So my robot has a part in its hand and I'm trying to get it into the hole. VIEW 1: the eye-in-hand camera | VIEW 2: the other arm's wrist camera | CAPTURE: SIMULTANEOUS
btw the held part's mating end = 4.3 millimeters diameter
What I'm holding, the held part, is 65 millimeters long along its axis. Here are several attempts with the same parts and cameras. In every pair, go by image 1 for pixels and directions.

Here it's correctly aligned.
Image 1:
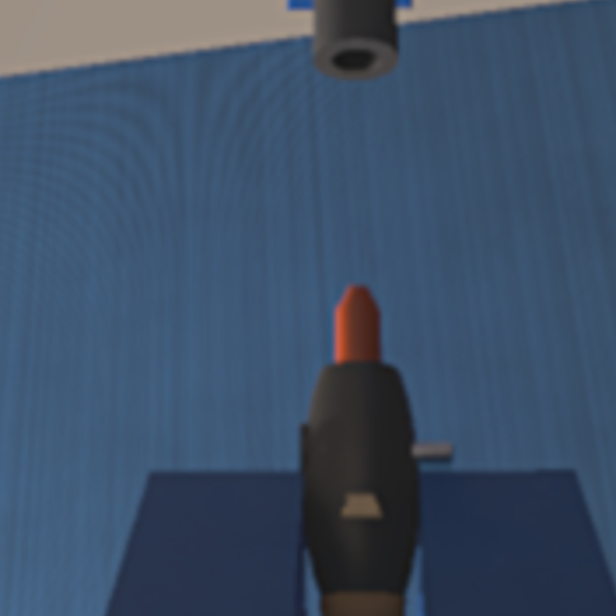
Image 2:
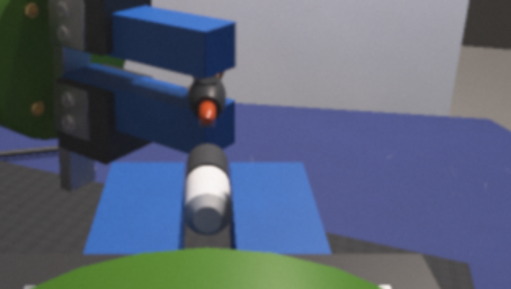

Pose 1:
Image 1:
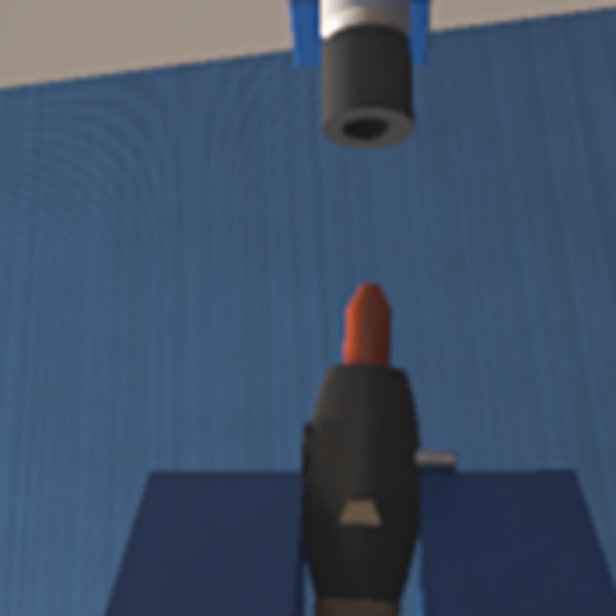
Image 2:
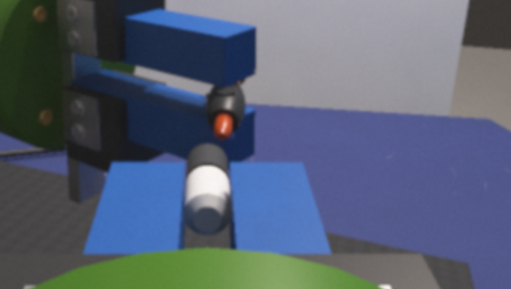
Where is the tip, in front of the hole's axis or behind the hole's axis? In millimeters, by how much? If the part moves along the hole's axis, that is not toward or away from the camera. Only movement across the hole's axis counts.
behind, 4 mm
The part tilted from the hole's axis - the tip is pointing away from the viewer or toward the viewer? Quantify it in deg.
toward, 4°
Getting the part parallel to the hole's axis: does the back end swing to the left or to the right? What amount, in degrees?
right, 3°
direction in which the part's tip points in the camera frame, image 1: [0.06, -0.93, 0.35]

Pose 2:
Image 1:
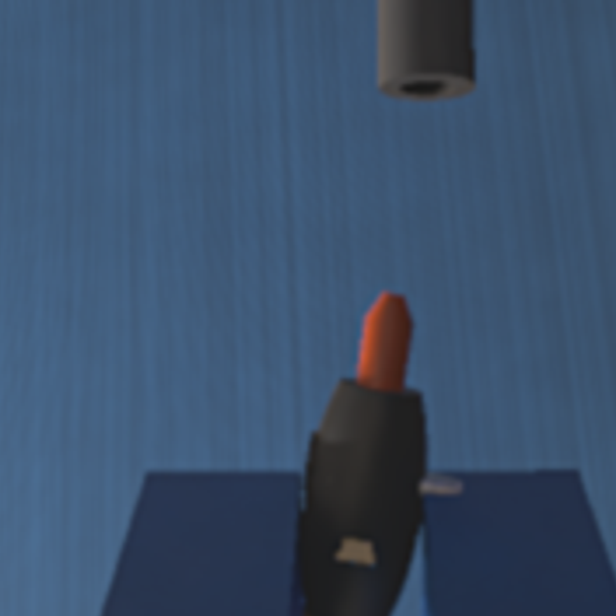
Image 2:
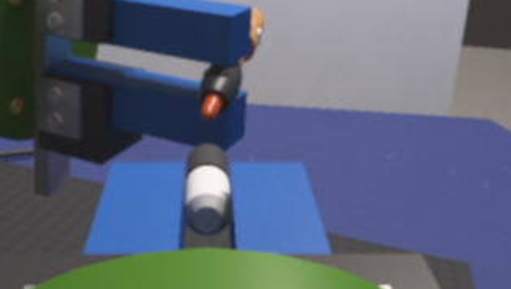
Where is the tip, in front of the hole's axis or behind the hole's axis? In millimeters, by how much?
0 mm
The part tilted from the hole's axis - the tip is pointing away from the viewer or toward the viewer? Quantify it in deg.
toward, 11°
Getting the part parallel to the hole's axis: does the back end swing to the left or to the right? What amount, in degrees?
right, 9°
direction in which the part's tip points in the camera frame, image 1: [0.15, -0.99, 0.02]

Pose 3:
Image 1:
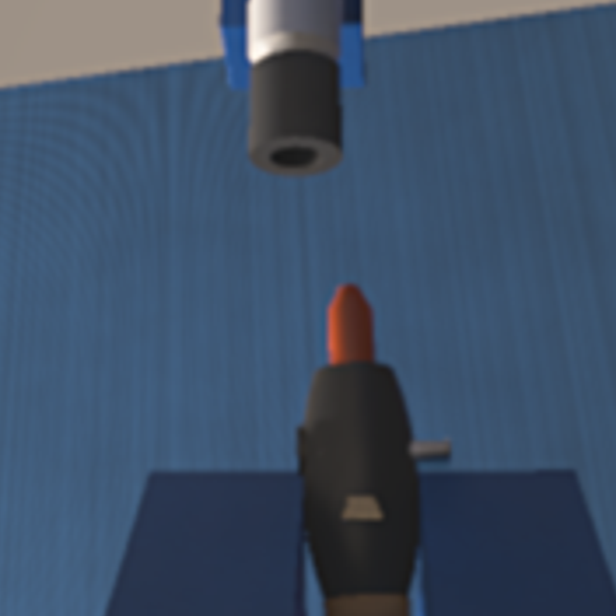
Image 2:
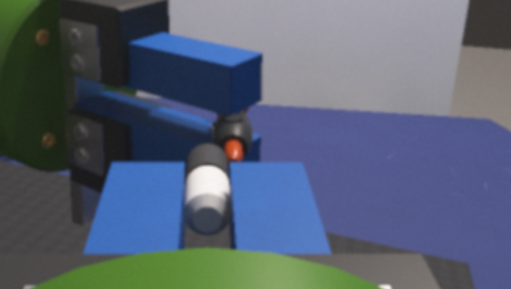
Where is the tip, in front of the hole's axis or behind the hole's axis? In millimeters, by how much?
behind, 6 mm
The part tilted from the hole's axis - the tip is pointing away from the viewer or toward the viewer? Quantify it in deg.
toward, 1°
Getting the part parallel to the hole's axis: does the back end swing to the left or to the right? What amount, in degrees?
left, 2°
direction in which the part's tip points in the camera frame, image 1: [-0.04, -0.92, 0.40]

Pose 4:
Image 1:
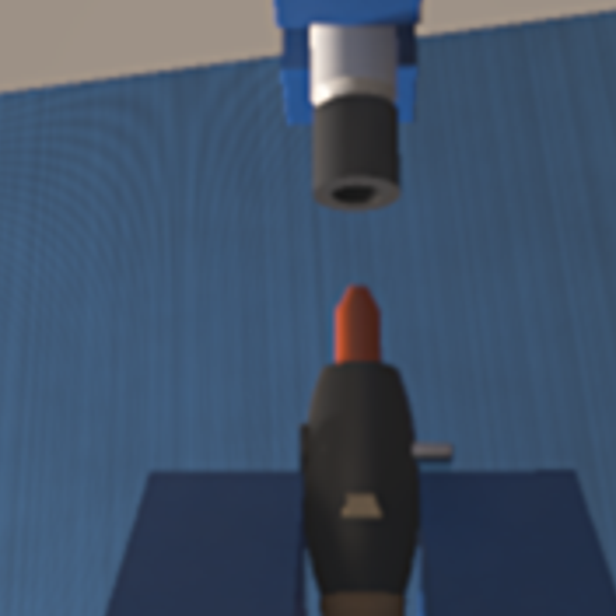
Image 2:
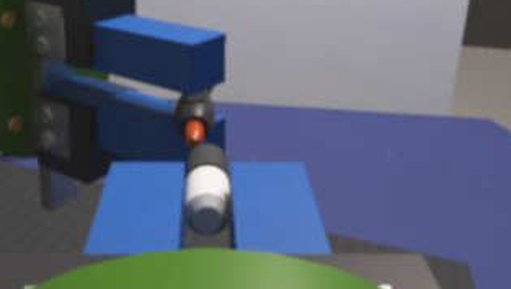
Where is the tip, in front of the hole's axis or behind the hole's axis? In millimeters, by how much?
in front, 3 mm
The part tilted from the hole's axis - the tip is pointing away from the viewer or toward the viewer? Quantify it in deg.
0°
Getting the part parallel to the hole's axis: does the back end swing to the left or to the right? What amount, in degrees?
0°
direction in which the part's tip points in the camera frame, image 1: [0.01, -0.91, 0.42]

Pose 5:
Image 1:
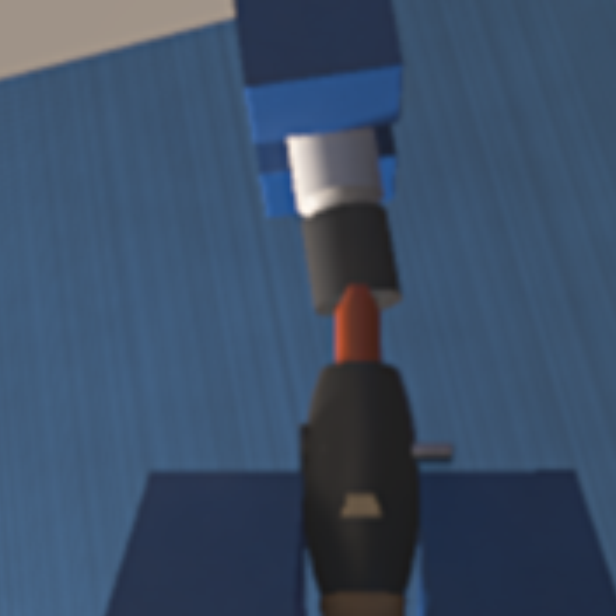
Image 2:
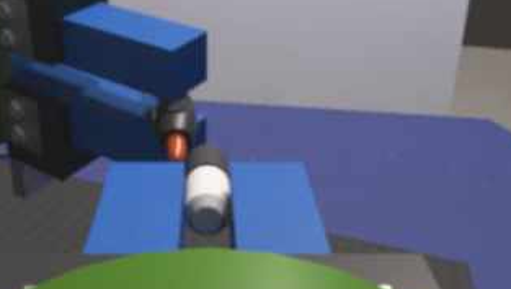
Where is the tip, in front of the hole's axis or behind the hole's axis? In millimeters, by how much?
in front, 7 mm
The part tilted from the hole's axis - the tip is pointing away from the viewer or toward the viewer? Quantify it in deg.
away, 4°
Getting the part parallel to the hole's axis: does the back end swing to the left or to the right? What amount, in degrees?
right, 8°
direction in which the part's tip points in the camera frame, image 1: [0.01, -0.91, 0.42]
